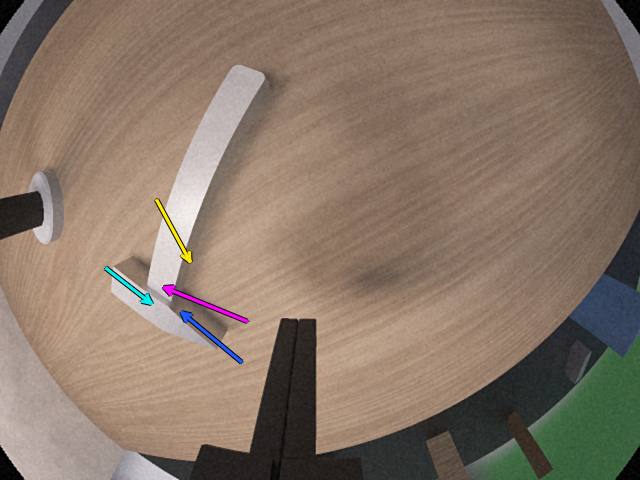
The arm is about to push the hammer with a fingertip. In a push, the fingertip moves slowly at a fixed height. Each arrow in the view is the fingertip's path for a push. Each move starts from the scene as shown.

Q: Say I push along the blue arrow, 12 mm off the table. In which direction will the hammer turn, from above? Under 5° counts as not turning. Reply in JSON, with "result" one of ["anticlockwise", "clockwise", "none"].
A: {"result": "anticlockwise"}

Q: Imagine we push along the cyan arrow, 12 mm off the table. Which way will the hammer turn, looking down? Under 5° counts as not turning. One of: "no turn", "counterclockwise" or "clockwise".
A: counterclockwise
